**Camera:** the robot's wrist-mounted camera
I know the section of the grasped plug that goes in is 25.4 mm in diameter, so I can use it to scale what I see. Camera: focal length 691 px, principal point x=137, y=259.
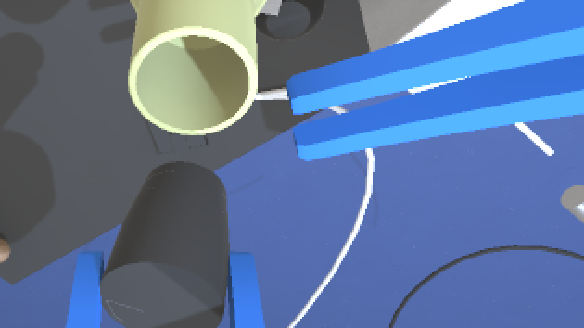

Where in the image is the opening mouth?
x=192, y=85
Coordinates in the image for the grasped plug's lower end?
x=185, y=193
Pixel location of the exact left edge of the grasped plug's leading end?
x=144, y=187
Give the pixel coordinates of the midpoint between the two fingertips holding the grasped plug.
x=165, y=261
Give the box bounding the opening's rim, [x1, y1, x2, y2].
[135, 35, 249, 130]
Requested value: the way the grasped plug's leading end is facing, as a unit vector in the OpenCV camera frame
[0.20, -0.75, 0.63]
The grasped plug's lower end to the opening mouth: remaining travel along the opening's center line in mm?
11 mm
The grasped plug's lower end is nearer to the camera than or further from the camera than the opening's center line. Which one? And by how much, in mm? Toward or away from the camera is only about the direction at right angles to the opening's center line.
23 mm further
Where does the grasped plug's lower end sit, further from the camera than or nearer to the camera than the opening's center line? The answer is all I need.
further
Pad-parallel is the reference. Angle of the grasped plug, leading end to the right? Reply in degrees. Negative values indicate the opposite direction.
10
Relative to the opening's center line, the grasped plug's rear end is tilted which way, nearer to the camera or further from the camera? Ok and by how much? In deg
0 deg
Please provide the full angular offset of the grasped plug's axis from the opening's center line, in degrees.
7
